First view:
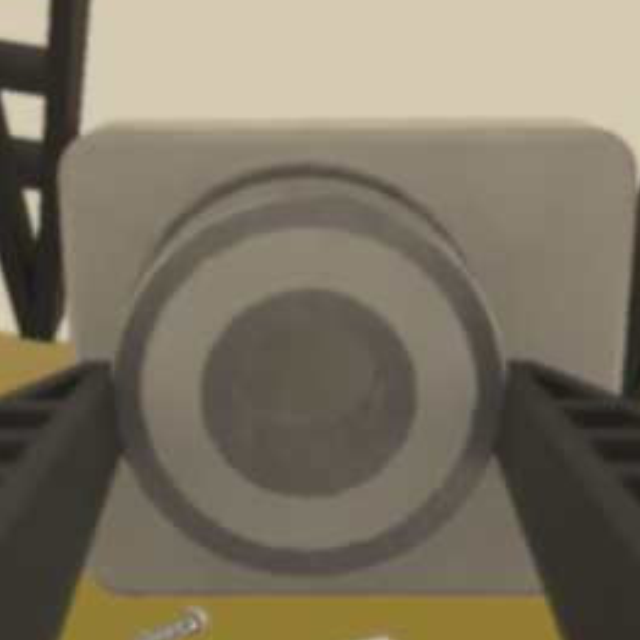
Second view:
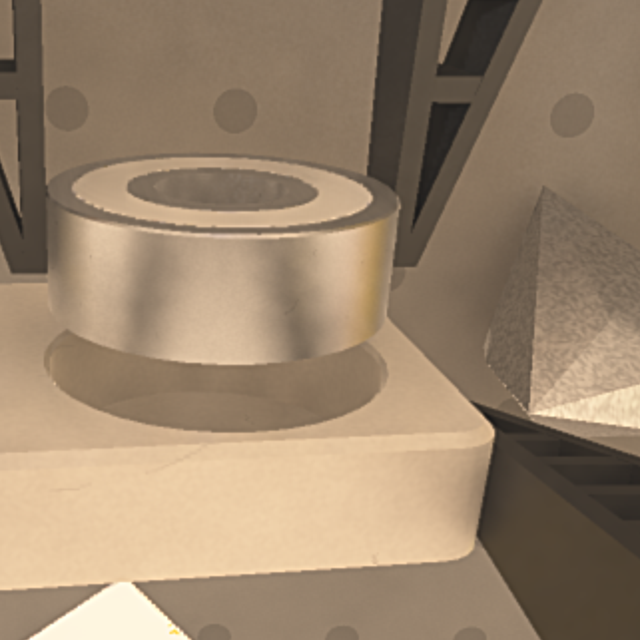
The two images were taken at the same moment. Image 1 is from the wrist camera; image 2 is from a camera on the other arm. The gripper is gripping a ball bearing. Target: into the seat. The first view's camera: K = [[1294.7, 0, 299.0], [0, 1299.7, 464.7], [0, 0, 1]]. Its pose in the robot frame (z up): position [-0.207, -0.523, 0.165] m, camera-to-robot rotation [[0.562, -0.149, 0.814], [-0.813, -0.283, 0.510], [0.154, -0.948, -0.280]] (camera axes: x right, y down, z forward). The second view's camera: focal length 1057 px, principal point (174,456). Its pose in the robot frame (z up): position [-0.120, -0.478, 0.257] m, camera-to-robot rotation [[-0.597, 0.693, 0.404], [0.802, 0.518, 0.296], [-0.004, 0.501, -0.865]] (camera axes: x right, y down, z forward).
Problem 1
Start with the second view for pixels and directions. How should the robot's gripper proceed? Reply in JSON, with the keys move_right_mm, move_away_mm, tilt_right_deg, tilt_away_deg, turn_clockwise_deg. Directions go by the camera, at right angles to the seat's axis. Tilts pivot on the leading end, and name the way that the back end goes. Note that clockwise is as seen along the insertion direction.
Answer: {"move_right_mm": 0.2, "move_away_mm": 0.2, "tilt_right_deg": 0, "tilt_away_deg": 0, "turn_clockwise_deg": 0}
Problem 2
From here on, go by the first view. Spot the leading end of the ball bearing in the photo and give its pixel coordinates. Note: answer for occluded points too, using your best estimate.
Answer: (307,361)
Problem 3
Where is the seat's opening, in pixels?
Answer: (305,346)
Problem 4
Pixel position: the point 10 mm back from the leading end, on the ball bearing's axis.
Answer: (308,386)
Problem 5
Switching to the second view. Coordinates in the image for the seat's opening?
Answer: (215,357)
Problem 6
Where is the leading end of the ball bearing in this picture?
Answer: (216,301)
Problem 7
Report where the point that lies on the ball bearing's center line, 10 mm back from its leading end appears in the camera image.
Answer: (220,220)
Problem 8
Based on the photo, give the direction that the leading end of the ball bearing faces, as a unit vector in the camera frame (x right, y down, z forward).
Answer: [-0.02, 0.89, 0.46]
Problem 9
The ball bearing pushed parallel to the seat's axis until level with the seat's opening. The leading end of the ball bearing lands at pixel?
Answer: (213,358)
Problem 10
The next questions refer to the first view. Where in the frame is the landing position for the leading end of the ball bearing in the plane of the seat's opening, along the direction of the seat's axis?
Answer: (307,345)
